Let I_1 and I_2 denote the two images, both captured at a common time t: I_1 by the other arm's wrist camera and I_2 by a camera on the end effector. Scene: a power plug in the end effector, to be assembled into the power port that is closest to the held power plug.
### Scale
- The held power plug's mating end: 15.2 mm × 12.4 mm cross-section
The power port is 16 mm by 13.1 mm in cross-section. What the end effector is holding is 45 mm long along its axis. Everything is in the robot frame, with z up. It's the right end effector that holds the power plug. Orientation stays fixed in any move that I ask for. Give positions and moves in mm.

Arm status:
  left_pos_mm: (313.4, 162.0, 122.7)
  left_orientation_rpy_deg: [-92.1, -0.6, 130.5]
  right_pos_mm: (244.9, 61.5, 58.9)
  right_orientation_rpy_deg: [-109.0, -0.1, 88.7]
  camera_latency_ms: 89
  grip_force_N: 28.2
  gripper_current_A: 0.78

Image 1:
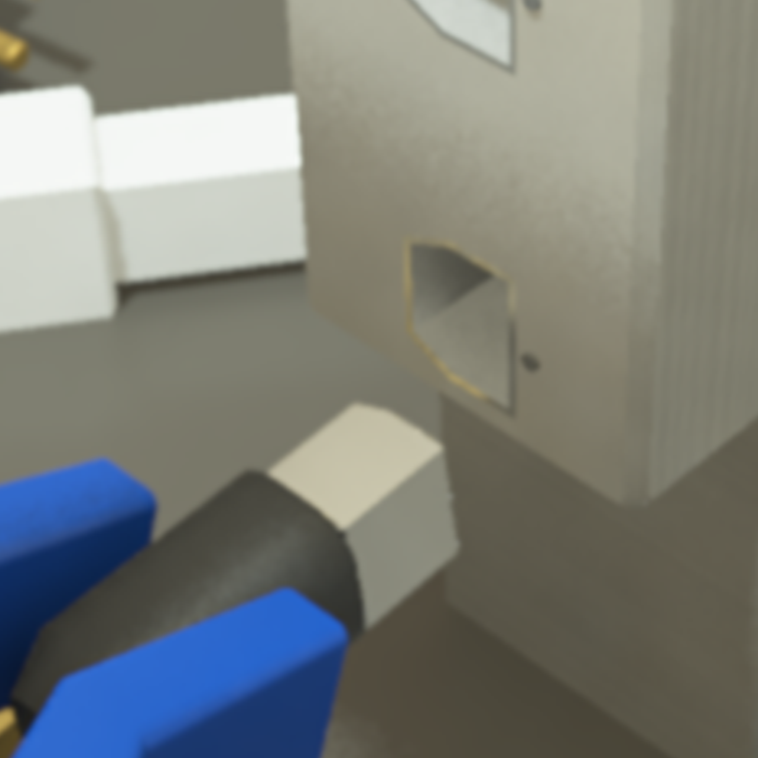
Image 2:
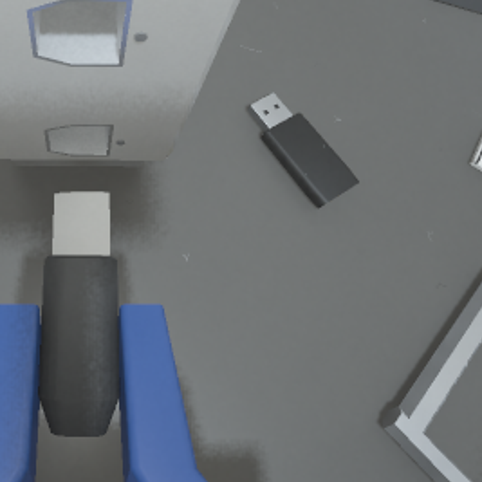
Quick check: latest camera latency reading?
89 ms
